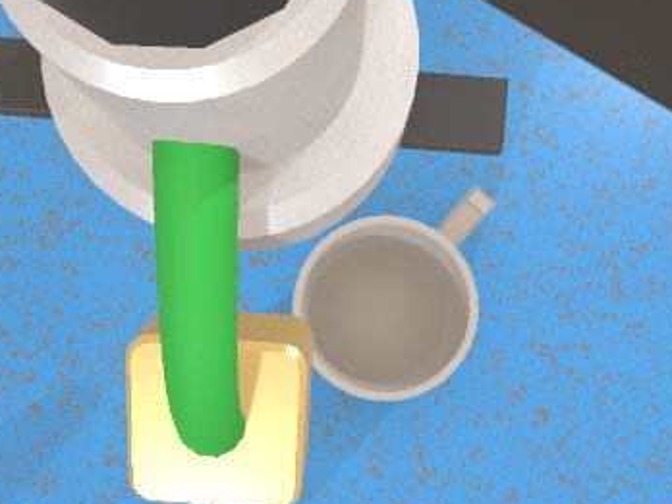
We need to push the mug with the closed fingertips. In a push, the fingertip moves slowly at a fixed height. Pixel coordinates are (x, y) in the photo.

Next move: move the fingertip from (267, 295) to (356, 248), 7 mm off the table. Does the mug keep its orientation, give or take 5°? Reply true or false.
false
